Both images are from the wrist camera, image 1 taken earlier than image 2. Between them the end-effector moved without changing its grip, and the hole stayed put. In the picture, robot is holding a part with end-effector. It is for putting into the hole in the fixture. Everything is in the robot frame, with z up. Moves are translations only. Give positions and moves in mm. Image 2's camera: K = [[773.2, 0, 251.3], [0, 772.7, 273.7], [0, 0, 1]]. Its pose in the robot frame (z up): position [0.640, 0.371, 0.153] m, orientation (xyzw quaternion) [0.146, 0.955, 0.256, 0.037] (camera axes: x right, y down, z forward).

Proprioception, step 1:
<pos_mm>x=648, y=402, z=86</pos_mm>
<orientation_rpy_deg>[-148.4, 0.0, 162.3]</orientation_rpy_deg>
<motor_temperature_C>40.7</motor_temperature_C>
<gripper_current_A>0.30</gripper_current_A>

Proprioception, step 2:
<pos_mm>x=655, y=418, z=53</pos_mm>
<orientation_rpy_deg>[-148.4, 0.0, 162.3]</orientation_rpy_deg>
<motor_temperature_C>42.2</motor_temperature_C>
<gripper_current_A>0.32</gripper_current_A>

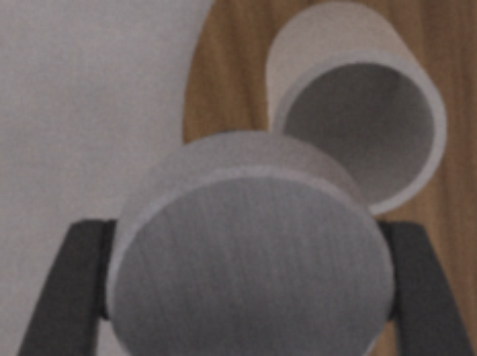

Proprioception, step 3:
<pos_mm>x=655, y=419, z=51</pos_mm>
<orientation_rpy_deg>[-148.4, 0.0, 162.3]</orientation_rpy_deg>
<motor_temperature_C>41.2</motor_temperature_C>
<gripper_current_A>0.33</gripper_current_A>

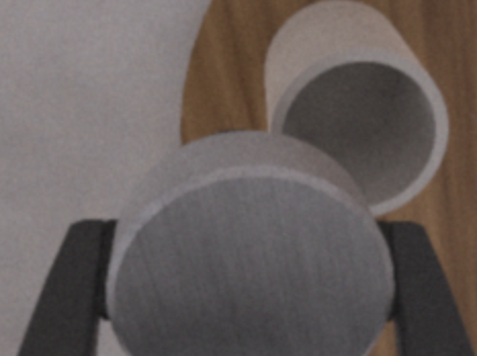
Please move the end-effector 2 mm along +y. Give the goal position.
x=655, y=421, z=51
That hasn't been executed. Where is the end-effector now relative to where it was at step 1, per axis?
x=7, y=17, z=-35
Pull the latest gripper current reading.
0.33 A
